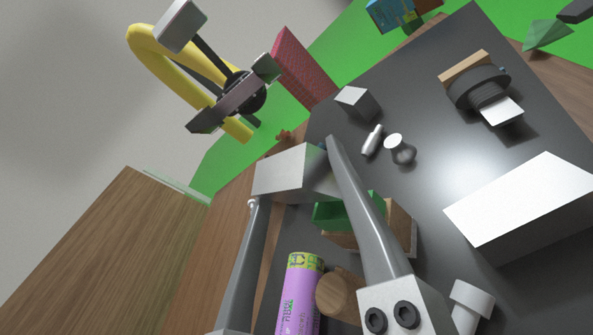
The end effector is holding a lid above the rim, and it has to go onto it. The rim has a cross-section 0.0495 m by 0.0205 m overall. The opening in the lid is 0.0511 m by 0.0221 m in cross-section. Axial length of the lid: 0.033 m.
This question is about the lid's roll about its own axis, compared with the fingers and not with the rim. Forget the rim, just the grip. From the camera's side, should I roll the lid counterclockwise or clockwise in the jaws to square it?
counterclockwise

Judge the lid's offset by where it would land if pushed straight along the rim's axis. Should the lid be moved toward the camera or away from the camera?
toward the camera

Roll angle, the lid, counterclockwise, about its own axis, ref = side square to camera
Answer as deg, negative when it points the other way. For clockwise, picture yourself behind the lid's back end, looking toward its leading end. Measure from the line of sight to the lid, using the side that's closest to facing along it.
18

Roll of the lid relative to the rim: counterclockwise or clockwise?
clockwise

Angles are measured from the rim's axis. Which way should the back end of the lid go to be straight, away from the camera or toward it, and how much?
Away from the camera, 8 degrees.

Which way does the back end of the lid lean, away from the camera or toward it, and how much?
Toward the camera, 8 degrees.

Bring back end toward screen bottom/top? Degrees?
Toward screen top, 15°

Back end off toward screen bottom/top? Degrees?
Toward screen bottom, 15°

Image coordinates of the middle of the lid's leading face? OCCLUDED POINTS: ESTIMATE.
(315, 184)

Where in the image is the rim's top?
(339, 207)

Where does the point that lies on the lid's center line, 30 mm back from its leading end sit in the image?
(279, 173)

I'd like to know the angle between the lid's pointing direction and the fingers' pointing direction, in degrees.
76 degrees

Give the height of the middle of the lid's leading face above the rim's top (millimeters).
22 mm

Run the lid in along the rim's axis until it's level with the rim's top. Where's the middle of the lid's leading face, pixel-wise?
(335, 199)

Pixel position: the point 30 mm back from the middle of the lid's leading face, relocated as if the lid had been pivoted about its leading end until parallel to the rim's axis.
(283, 160)
